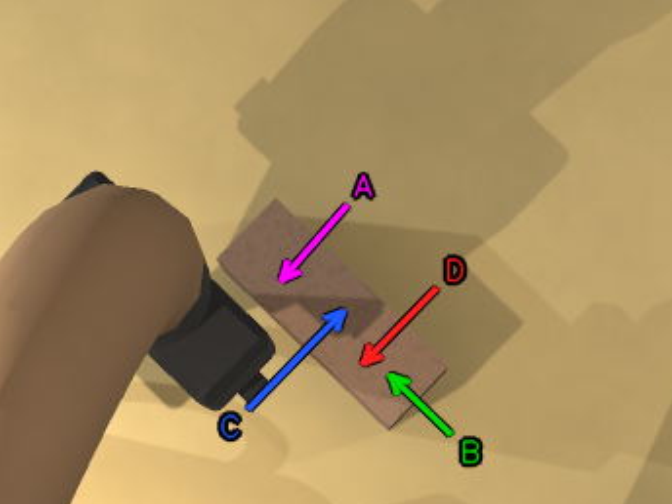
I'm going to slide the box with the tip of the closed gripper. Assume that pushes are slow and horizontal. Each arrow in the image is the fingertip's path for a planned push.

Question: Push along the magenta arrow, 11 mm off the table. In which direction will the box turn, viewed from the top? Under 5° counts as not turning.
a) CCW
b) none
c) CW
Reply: a
